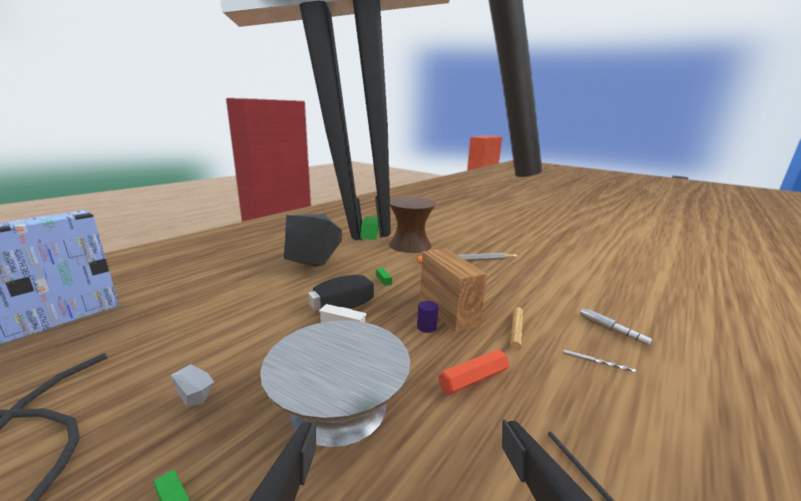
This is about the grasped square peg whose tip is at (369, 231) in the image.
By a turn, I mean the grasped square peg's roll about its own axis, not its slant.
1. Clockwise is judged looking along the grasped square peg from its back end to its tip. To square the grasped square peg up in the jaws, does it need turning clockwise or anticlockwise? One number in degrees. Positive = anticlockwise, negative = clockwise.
-11.5
